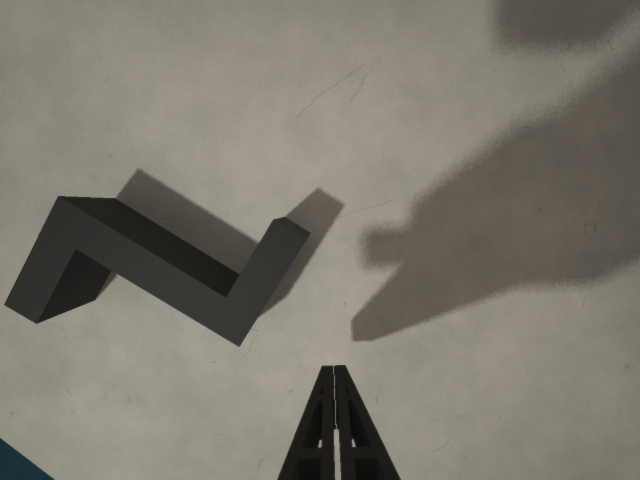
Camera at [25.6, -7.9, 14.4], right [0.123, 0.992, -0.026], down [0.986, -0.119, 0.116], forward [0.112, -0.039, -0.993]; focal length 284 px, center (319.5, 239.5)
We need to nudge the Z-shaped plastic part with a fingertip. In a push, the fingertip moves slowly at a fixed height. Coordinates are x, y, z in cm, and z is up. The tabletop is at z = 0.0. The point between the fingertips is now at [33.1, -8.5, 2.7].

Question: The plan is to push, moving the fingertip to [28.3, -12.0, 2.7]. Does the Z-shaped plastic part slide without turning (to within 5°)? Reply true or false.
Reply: false
